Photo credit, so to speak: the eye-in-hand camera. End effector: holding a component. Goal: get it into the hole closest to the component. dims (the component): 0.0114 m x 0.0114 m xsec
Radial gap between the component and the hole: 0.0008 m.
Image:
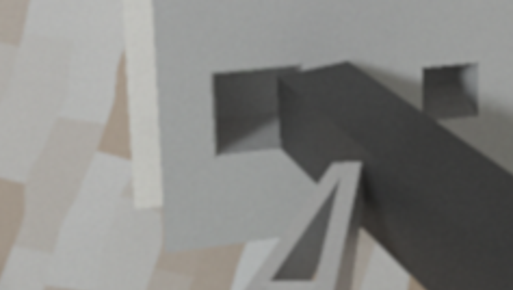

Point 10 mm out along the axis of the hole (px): (263,137)
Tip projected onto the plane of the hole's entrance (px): (312,97)
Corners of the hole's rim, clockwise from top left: (213,74), (302,66), (304,147), (216,156)
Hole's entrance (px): (259,111)
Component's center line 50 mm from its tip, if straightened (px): (361,279)
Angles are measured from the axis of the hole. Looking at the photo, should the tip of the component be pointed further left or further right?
It should be pointed further right.
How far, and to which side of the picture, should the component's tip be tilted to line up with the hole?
17° to the right
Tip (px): (314,104)
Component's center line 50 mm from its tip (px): (489,247)
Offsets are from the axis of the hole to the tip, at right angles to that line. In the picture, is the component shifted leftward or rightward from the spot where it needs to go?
It's shifted rightward.
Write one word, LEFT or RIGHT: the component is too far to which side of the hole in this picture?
RIGHT
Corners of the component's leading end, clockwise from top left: (276,75), (348,60), (350,131), (280,149)
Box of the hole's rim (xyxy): [213, 66, 304, 156]
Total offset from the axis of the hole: 8 mm
